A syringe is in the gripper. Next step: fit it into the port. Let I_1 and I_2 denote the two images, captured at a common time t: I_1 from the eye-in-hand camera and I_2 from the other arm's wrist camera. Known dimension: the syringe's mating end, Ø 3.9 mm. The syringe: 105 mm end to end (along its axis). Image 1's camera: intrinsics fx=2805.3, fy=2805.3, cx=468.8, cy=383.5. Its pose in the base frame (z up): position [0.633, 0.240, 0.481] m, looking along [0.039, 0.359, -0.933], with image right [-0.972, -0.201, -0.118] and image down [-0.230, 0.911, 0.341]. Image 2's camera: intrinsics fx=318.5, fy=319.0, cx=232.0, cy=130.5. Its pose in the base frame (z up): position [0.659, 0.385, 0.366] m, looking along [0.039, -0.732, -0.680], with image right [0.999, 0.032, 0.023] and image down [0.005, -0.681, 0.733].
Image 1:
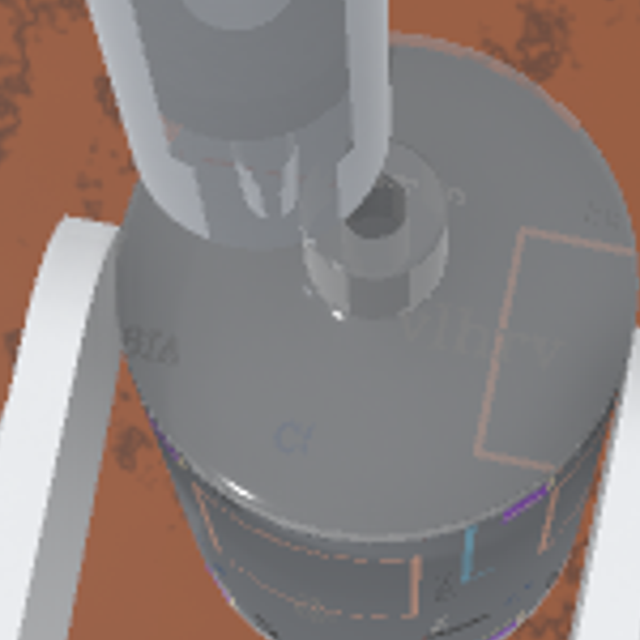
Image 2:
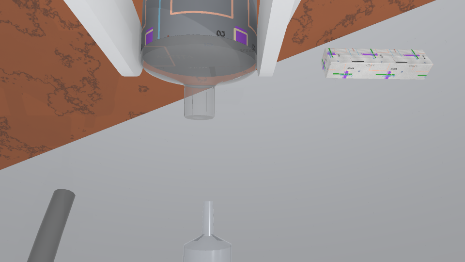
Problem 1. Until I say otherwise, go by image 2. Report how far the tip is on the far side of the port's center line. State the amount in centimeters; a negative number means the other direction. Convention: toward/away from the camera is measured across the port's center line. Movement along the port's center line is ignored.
-1.0
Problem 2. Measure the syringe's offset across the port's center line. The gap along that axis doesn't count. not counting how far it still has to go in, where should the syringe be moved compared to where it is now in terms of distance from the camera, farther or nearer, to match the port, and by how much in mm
farther, 10 mm
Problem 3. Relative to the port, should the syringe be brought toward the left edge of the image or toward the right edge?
It should be brought toward the left edge.
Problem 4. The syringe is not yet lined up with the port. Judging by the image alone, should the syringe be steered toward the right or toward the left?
Toward the left
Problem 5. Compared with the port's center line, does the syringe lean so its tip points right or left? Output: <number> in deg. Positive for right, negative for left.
0
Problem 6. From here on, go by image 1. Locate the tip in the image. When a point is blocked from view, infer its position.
[271, 196]
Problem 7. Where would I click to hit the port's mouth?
[374, 205]
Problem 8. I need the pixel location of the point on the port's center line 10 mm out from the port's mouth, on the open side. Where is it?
[372, 161]
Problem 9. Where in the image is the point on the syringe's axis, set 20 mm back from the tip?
[254, 85]
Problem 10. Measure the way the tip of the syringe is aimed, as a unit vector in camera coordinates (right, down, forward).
[-0.02, 0.25, 0.97]
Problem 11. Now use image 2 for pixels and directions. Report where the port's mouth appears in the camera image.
[199, 117]
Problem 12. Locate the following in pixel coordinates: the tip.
[208, 201]
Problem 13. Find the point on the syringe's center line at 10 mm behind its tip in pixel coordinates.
[207, 233]
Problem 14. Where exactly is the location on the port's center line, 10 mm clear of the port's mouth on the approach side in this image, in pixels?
[198, 145]
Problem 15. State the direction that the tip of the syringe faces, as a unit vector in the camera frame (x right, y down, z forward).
[0.00, -0.99, 0.13]
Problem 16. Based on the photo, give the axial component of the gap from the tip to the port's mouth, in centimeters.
2.9
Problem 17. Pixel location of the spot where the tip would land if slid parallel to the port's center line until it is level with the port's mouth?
[209, 112]
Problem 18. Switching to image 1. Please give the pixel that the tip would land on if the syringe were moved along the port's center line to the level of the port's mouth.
[290, 318]
